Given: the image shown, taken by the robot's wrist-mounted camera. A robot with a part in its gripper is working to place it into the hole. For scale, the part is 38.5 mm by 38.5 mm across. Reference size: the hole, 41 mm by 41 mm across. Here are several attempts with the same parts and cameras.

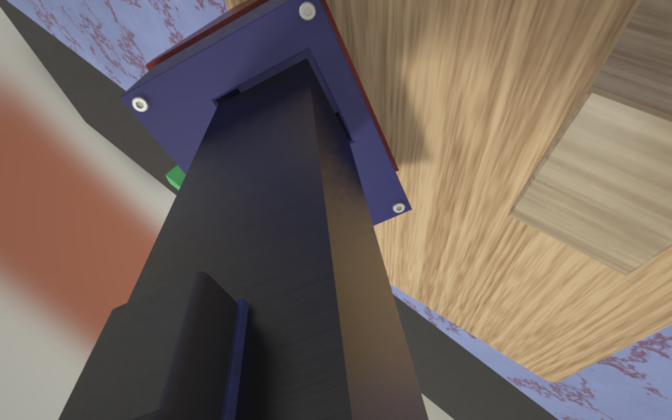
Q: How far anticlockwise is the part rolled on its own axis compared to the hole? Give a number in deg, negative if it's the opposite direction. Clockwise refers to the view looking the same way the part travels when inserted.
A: 0.0

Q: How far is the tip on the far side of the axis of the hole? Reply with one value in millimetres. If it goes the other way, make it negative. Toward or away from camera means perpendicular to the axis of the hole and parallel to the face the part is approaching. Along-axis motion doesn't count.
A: 0.0

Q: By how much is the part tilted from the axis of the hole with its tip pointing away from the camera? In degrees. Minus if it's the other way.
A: 0.0
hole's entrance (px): [287, 121]
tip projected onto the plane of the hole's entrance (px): [287, 121]

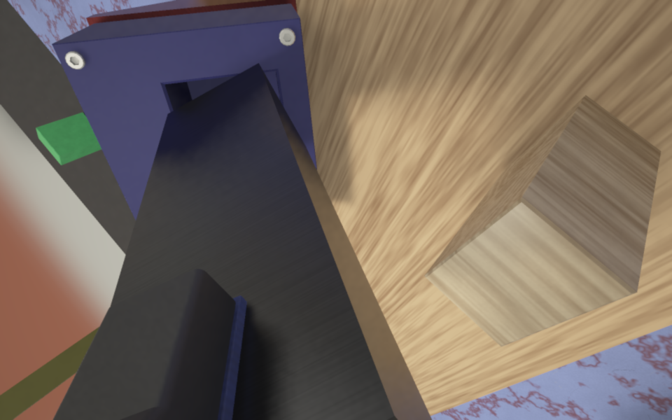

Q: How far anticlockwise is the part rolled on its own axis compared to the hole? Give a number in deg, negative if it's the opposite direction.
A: 20.3

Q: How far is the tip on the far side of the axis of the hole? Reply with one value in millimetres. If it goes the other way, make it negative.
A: -1.1

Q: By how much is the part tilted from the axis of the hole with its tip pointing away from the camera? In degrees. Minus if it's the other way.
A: 1.6
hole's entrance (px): [233, 129]
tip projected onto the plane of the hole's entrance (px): [241, 128]
